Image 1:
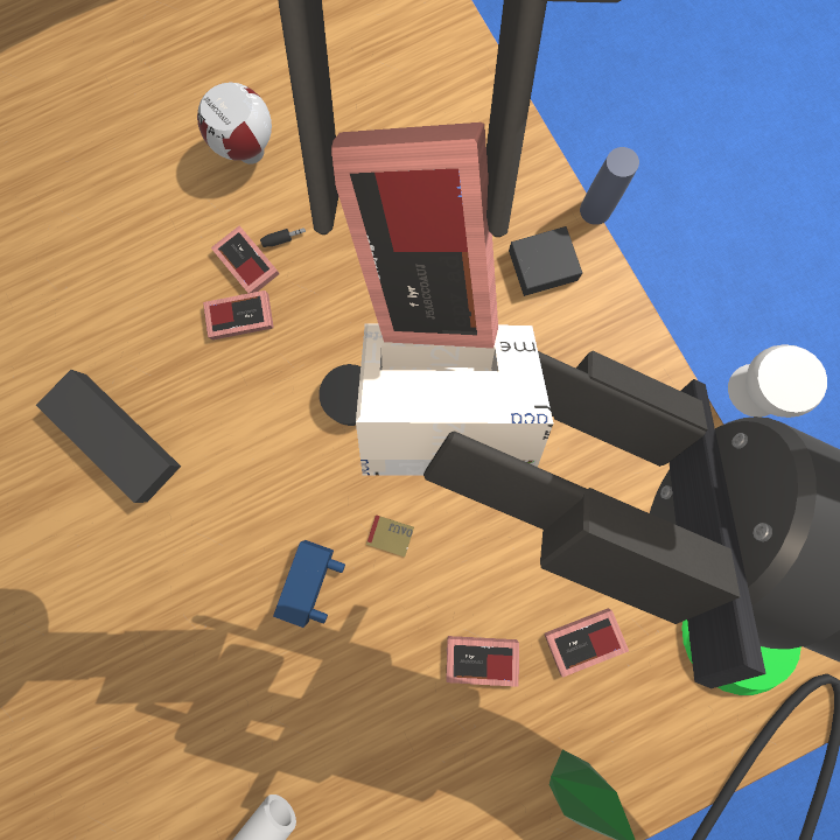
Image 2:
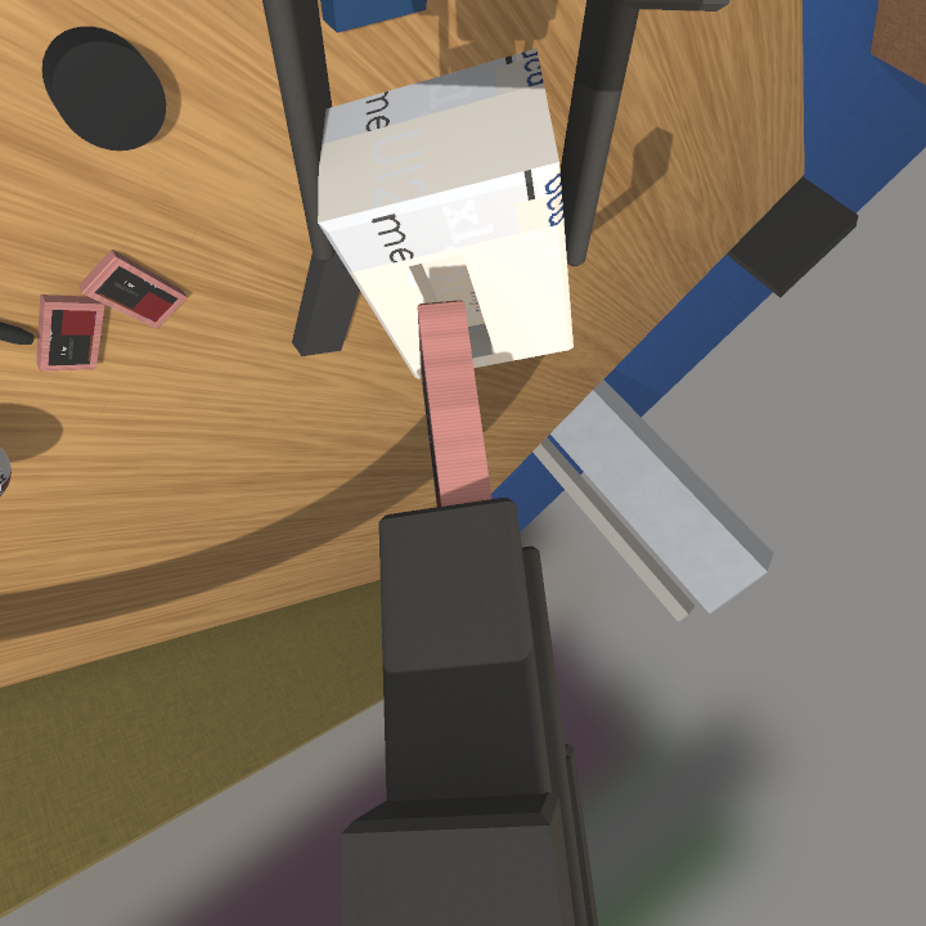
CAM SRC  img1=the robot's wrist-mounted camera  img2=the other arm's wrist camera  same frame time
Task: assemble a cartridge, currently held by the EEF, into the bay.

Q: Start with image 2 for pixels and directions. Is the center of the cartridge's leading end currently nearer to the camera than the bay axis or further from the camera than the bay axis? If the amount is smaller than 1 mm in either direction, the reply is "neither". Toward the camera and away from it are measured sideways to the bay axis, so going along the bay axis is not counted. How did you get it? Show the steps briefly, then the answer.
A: Image 2: tip at [439, 338], bay at [457, 315]
Image 1: tip at [440, 336], bay at [438, 358]
Let g be the gap along the axis, d the offset away from image 2's camera, and s the offset to the right in image 2
s ≈ -3.9 mm
In image 2 it looks 3.9 mm out along the axis: 0.81 g + 0.59 d + 0.01 s = 3.9
In image 1 it looks 0.1 mm across the axis (right is positive): -0.99 d - 0.12 s = 0.1
Solving: g = 4.6 mm, d = 0.4 mm
Final answer: neither

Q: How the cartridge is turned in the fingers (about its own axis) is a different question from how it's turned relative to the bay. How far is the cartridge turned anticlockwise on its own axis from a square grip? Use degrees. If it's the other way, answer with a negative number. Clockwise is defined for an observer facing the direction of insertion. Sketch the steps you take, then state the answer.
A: Across its tip, its midline runs from [421, 339] to [456, 336]
Square in the fingers, that would run from [422, 341] to [455, 334]
So it's rolled about 15° clockwise
Final answer: -15

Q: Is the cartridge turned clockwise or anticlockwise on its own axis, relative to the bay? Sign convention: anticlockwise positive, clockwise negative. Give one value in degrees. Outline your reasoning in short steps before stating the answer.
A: Across its tip, its midline runs from [421, 339] to [456, 336]
Matched to the bay, that would run from [422, 341] to [455, 334]
So it's rolled about 15° clockwise
Final answer: -15

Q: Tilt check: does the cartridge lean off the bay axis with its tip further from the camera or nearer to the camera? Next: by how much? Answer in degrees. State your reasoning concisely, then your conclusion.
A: If it were straight, the cartridge would be seen about 56° from end-on
It's seen about 67° from end-on
Its rear end leans 67 - 56 = 11° further from the camera, so its tip points nearer to the camera
Final answer: nearer, 11°
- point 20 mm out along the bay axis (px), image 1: [442, 300]
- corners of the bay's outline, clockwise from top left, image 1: [381, 346], [495, 347], [498, 371], [379, 370]
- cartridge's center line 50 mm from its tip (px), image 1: [406, 153]
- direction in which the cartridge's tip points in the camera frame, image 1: [0.17, 0.61, 0.77]
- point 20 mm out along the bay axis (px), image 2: [465, 406]
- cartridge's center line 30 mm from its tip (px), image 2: [458, 489]
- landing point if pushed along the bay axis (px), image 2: [437, 318]
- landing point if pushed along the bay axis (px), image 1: [439, 348]

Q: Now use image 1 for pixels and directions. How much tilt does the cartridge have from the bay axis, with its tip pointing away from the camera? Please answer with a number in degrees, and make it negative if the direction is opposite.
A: 1

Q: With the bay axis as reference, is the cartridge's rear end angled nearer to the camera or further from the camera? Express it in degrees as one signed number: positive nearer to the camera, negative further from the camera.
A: 1
